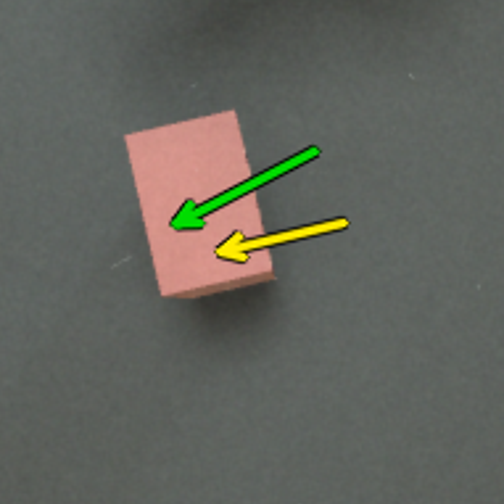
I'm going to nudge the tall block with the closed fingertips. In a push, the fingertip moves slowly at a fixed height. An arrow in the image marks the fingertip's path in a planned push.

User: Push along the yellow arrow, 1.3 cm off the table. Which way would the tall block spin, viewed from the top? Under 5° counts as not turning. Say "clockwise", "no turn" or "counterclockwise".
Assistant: clockwise

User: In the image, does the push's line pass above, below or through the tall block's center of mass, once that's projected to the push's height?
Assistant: Below it

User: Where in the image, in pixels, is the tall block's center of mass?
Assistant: (209, 216)
